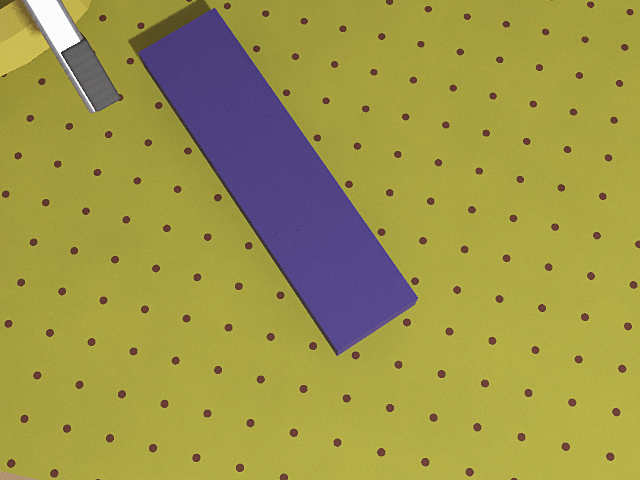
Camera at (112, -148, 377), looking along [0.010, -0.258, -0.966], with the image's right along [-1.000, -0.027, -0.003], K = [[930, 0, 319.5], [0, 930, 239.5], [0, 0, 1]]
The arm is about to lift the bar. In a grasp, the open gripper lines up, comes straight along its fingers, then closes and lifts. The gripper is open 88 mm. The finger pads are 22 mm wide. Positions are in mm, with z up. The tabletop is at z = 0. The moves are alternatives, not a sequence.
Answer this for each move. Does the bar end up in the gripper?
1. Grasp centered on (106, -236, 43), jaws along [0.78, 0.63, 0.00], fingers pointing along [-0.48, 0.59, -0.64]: No
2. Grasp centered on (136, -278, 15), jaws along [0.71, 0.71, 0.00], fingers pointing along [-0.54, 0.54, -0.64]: Yes
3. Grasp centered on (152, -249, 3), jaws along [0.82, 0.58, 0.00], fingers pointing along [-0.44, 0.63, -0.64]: No
